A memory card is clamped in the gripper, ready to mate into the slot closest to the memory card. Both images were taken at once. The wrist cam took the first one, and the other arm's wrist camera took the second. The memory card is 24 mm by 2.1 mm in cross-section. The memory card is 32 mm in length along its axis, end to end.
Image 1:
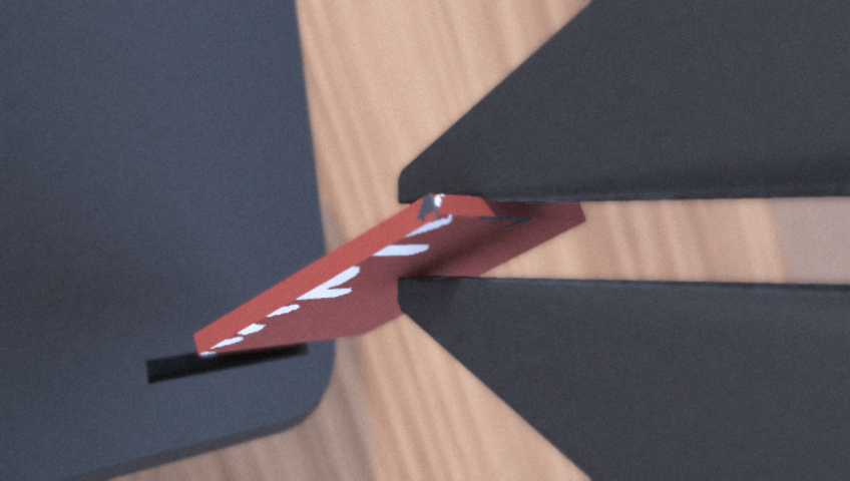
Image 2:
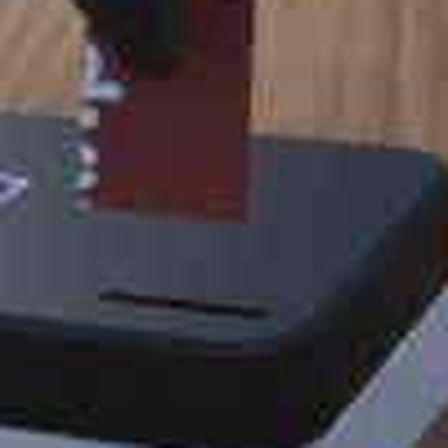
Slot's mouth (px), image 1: (234, 357)
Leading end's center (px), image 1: (285, 335)
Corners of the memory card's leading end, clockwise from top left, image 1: (192, 335), (358, 318), (363, 335), (197, 355)
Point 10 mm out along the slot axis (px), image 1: (295, 352)
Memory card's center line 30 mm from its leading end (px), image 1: (500, 217)
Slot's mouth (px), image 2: (183, 305)
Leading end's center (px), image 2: (161, 213)
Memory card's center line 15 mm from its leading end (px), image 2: (165, 100)
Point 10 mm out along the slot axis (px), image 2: (177, 235)
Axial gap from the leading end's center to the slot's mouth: 0.012 m
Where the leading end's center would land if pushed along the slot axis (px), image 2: (168, 296)
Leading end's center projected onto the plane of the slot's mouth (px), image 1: (210, 342)

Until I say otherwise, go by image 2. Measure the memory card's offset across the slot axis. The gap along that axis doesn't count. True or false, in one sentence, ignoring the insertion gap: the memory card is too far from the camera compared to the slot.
True, it is too far from the camera.

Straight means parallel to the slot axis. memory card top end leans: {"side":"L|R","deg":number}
{"side":"R","deg":7}

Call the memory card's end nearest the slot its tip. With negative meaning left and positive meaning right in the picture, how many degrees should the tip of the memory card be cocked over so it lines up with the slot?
7°

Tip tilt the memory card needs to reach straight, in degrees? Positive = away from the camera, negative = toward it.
+15°

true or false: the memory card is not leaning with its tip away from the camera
true

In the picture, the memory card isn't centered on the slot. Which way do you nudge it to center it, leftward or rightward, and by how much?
Rightward, 2 mm

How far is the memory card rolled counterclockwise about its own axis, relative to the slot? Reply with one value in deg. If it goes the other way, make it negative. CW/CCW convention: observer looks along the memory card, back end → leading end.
-2

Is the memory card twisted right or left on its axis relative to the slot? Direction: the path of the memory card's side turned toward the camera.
Left
